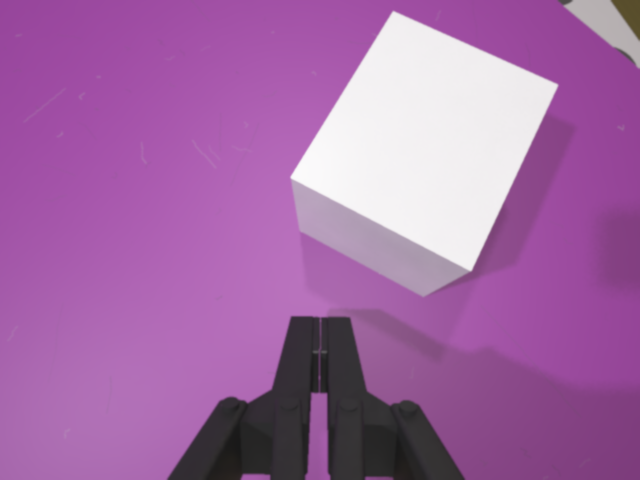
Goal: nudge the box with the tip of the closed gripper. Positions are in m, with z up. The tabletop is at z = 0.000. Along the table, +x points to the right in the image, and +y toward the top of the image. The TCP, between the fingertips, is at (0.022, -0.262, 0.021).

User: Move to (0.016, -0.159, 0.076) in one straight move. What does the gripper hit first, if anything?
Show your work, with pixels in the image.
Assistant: Path of the gripper's tip: (320, 335) to (302, 3)
Height above the table: 0.021 m to 0.076 m
After 0.036 m, a finger hits the box at (346, 226).
Answer: The box

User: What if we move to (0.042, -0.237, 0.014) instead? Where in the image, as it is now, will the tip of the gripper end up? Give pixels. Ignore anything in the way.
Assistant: (367, 274)

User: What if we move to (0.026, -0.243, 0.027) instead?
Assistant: (331, 283)

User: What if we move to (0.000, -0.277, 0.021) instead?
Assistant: (262, 375)

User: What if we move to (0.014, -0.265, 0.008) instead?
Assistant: (300, 343)
